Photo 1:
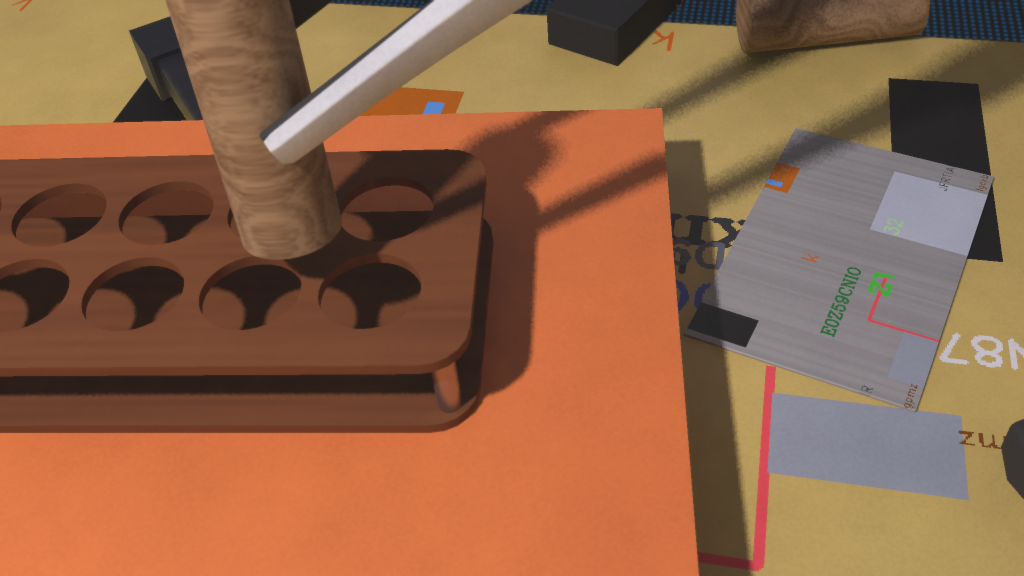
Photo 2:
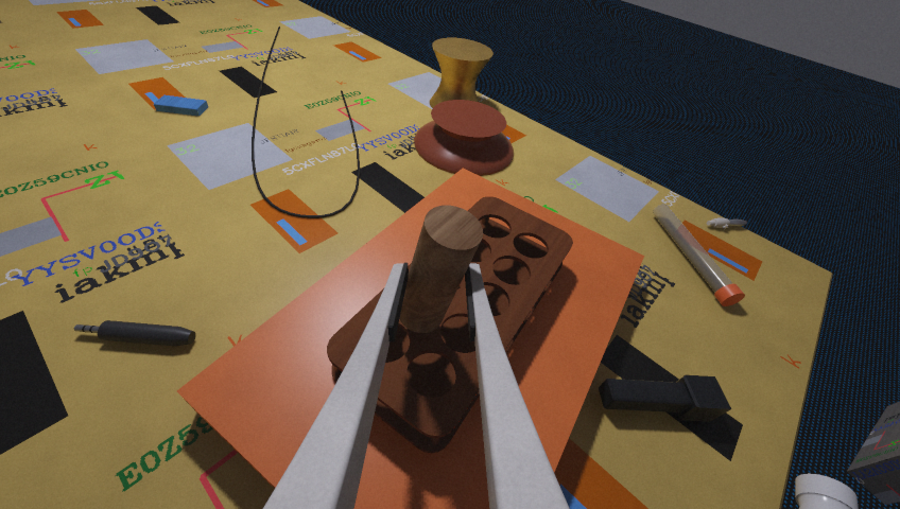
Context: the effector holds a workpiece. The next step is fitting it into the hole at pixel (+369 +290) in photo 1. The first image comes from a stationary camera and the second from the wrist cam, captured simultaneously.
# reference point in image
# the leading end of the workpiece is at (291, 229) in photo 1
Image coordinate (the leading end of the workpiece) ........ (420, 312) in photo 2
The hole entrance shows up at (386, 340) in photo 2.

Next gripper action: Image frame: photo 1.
Swing the workpiece's top 8° nearer to the camera, pivoting on its leading end. Move the workpiece 11.5 mm to the right and 11.2 mm nearer to the camera. Then push it straight in.
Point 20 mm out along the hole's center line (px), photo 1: (351, 214)
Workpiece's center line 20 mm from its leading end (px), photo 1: (267, 140)
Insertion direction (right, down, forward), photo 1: [0.07, 0.69, 0.72]
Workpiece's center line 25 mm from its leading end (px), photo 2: (433, 278)
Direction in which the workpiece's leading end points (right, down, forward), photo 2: [-0.26, 0.63, 0.73]
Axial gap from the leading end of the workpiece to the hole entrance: 10.5 mm
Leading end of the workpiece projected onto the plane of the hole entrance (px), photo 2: (419, 325)
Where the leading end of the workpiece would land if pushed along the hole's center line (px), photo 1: (303, 267)
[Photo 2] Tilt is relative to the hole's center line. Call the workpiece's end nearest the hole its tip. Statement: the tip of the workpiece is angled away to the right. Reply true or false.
false
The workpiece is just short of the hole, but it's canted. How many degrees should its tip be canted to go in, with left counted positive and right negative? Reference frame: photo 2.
-8°
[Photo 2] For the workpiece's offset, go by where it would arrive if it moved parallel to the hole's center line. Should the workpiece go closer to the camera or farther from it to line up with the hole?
Closer
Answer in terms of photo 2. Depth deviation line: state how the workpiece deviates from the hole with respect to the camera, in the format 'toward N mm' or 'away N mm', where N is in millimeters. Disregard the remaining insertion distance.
away 8.0 mm
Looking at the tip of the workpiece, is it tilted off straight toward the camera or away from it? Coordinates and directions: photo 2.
Away
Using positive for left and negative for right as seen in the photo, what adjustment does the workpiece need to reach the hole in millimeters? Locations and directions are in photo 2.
+13.8 mm
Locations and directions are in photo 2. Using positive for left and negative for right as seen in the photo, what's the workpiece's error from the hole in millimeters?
-13.8 mm
